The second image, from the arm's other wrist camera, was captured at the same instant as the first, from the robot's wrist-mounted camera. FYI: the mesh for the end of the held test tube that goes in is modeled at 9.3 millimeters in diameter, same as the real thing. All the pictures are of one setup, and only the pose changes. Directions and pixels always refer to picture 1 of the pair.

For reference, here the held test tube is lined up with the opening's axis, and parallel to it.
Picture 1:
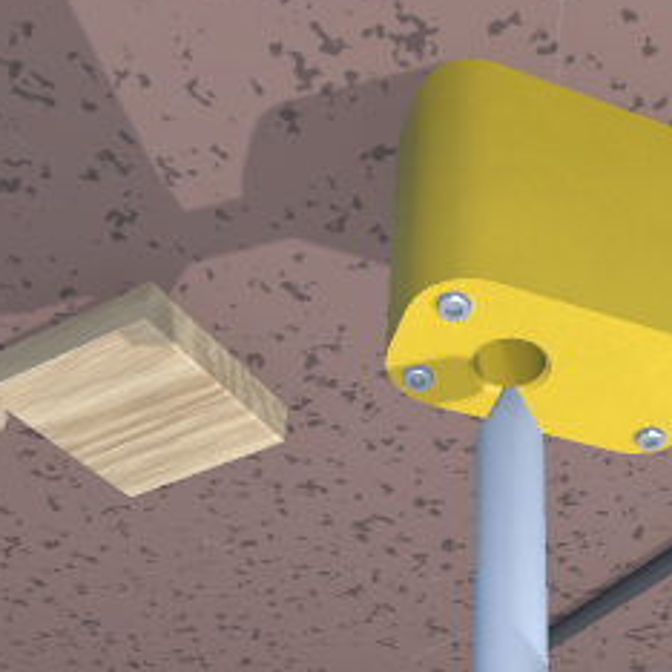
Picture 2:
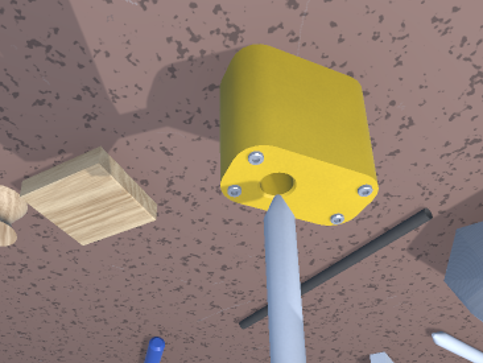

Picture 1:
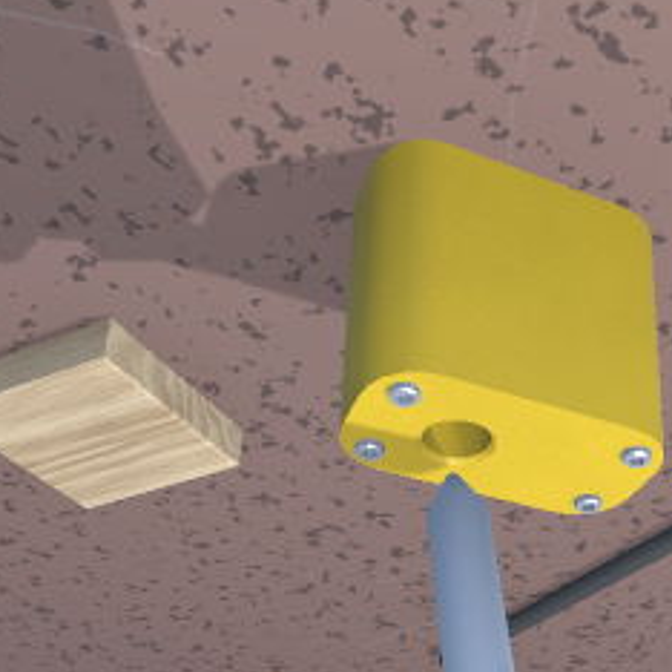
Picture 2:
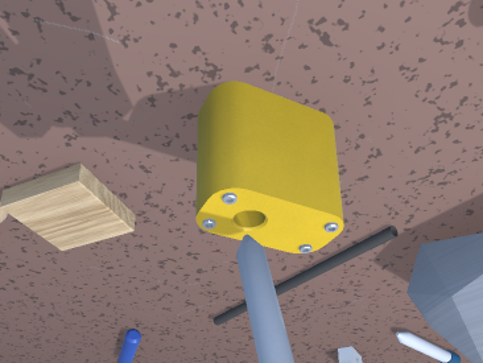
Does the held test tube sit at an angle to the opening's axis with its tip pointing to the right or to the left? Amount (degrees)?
left, 5.6 degrees

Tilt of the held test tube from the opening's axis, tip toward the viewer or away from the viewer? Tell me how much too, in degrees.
away, 19.5 degrees

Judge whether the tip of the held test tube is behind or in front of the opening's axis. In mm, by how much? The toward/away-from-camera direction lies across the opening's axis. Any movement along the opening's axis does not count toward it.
behind, 5.0 mm
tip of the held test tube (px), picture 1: x=452, y=478
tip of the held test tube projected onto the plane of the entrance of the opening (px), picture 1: x=453, y=461
